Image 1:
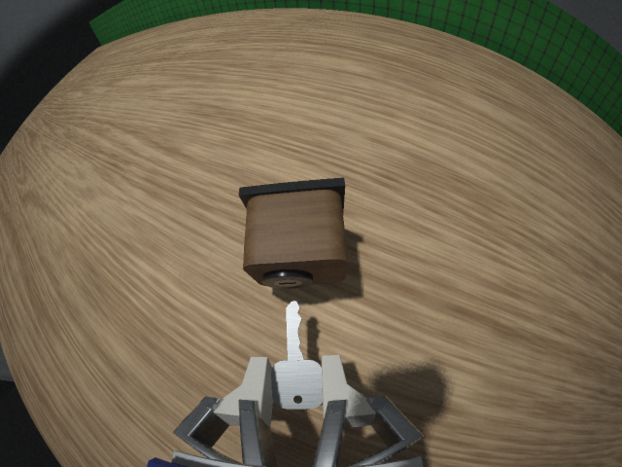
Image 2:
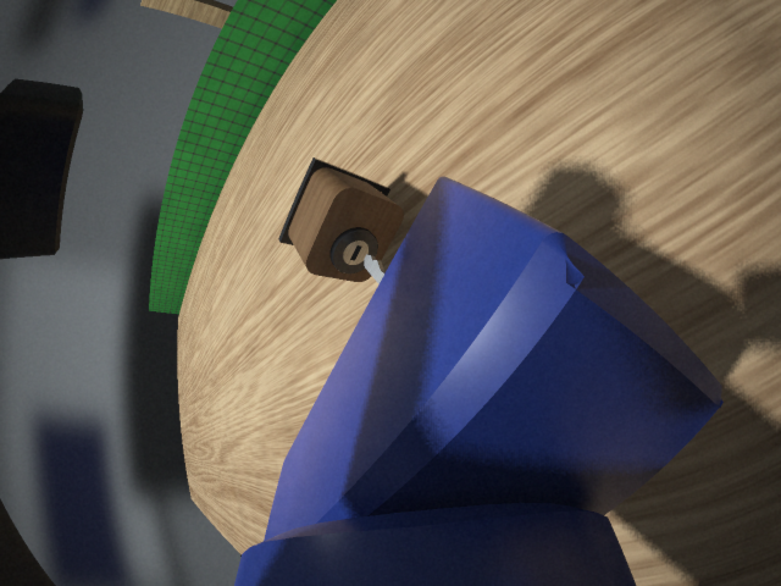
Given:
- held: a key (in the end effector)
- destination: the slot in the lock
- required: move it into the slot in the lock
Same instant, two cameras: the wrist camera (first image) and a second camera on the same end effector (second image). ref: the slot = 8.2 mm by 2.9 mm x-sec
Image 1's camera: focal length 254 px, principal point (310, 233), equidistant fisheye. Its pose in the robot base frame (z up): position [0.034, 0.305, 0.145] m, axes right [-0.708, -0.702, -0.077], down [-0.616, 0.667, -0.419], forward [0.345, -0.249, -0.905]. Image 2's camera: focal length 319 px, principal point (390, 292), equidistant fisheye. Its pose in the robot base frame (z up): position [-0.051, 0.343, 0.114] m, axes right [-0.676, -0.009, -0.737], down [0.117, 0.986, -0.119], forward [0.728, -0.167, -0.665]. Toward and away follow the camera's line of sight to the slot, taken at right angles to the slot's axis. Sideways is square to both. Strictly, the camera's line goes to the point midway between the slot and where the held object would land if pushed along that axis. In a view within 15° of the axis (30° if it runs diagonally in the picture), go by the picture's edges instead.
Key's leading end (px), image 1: (294, 301)
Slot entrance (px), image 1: (287, 283)
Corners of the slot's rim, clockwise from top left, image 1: (278, 283), (295, 282), (296, 283), (279, 284)
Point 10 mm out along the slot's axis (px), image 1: (288, 303)
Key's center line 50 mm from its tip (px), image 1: (298, 407)
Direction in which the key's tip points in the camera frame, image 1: [-0.05, -0.90, 0.42]
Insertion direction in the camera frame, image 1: [-0.05, -0.90, 0.42]
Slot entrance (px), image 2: (356, 253)
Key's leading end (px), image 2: (367, 257)
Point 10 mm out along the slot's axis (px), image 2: (365, 263)
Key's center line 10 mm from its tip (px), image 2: (377, 268)
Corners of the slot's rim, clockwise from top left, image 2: (357, 245), (362, 246), (354, 260), (350, 259)
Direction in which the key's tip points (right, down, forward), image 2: [-0.49, -0.58, 0.65]
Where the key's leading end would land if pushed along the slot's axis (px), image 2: (359, 247)
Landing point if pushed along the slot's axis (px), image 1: (293, 283)
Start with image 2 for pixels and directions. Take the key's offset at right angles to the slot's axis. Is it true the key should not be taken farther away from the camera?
No
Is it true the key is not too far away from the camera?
Yes
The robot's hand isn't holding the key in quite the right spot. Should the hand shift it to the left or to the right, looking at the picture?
It should shift it to the left.
